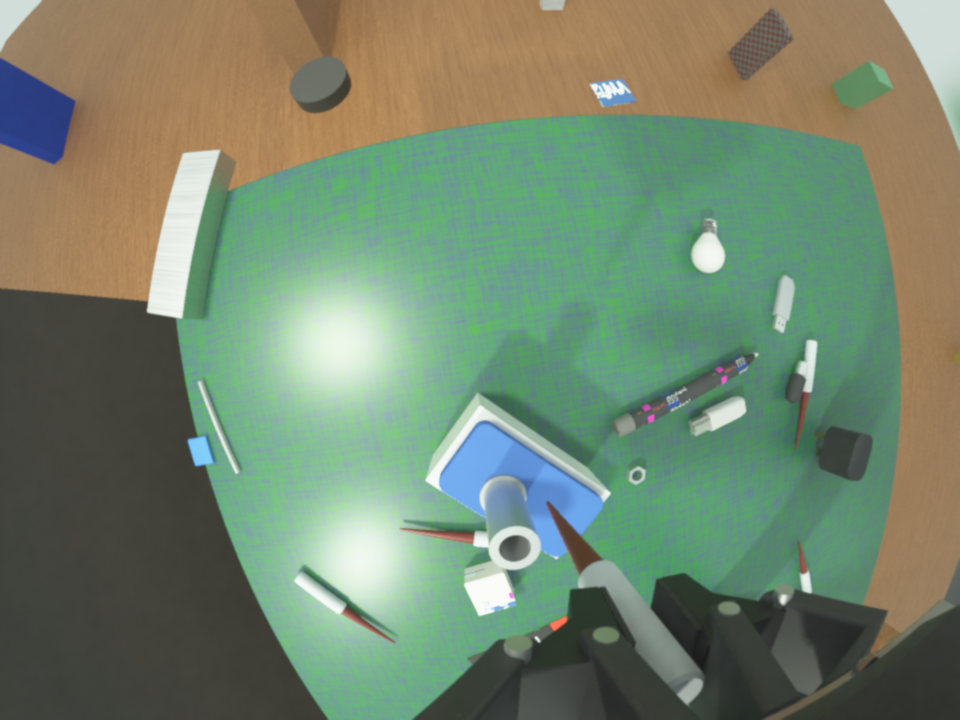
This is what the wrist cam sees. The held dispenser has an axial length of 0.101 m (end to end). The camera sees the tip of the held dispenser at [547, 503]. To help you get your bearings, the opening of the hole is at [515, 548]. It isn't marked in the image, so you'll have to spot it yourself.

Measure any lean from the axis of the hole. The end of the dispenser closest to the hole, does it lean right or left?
It leans left.
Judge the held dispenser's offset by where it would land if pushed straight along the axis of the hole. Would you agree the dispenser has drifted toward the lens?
Yes
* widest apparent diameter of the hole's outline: 33 px
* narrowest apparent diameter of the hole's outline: 27 px
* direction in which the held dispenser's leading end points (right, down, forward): [-0.09, -0.04, 1.00]
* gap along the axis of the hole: 1.9 mm
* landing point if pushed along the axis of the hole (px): [547, 501]
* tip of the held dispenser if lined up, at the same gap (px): [515, 550]
